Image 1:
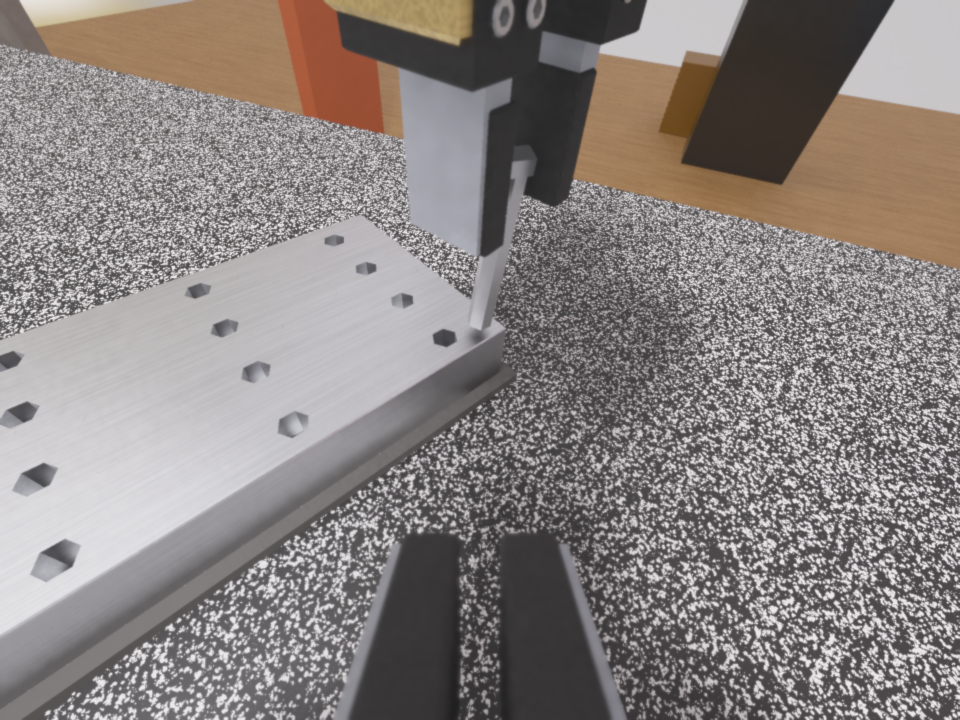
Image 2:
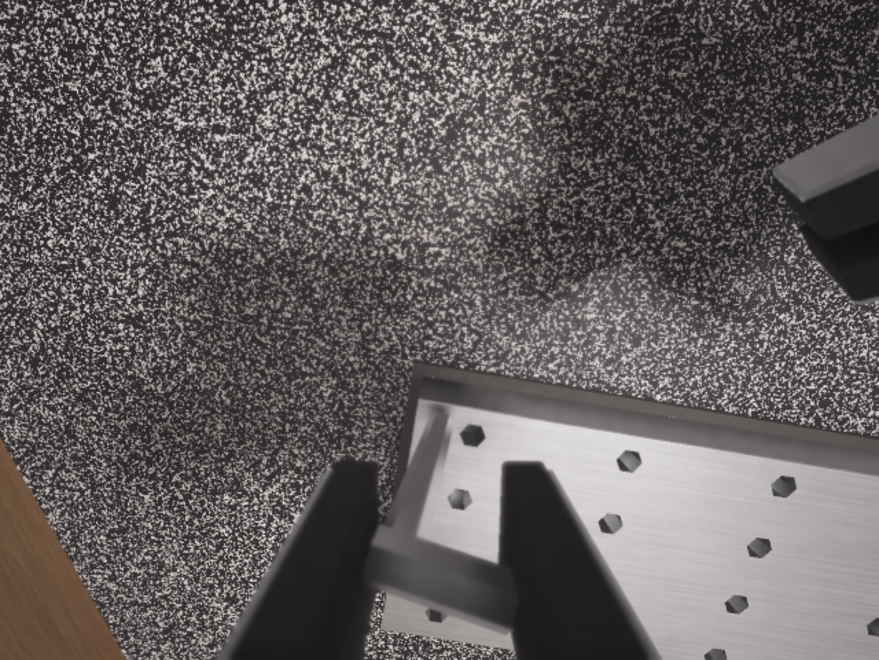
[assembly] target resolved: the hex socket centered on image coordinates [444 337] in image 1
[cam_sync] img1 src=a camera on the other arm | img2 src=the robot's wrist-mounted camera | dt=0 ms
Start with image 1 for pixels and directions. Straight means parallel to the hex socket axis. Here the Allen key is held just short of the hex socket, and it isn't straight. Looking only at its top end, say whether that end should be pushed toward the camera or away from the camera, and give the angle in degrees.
Toward the camera, 4°

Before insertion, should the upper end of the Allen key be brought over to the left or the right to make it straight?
left

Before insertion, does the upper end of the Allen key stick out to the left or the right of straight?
right

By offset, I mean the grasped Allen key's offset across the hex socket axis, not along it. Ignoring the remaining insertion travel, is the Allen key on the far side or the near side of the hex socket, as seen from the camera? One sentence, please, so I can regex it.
It is on the far side.

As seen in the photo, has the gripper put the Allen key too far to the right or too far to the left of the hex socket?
It has put it too far to the right.

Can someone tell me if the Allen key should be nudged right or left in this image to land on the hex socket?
It should be nudged left.

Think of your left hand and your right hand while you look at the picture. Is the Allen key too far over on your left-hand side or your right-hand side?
It's too far over on the right-hand side.
